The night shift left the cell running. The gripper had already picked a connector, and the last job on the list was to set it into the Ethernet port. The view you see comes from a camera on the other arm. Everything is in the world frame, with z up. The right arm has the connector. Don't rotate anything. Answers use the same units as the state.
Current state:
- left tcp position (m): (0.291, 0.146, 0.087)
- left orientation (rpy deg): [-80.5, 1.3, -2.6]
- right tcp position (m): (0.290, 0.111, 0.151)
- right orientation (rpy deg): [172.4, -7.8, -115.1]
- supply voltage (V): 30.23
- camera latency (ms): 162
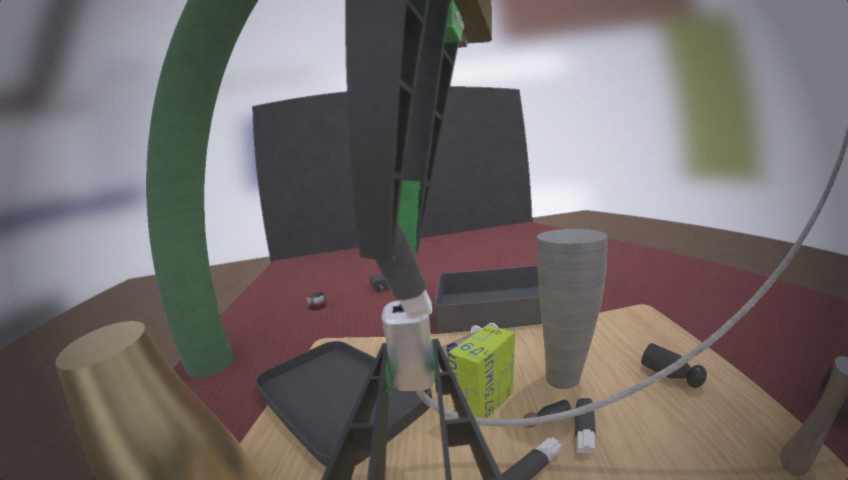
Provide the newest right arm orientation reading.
[172.4, -7.8, -115.1]
